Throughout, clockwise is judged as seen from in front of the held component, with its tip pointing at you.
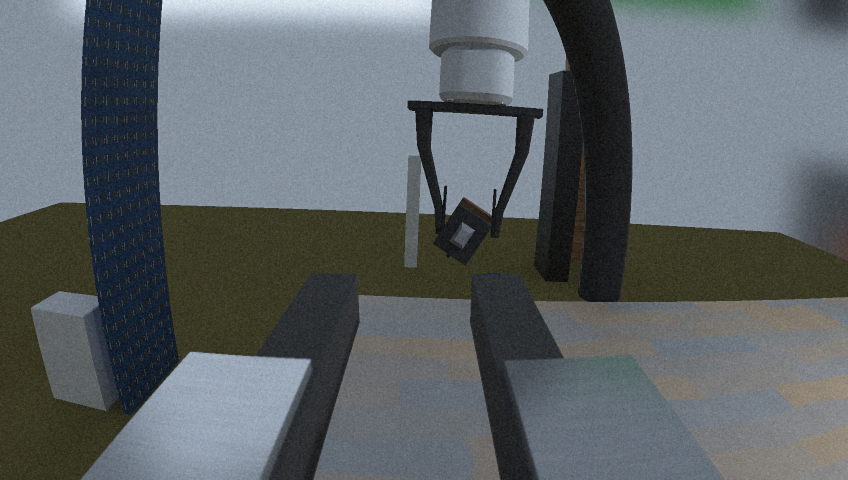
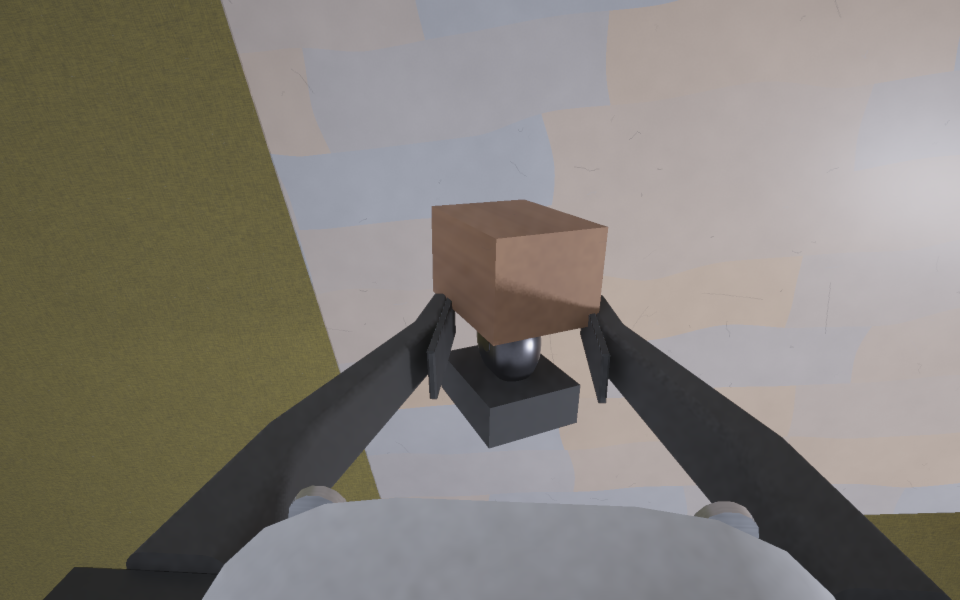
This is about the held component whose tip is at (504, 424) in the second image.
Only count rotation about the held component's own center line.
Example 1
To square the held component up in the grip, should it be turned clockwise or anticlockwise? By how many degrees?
29.8° anticlockwise
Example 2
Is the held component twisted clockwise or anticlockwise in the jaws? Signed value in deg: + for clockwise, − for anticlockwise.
29.8
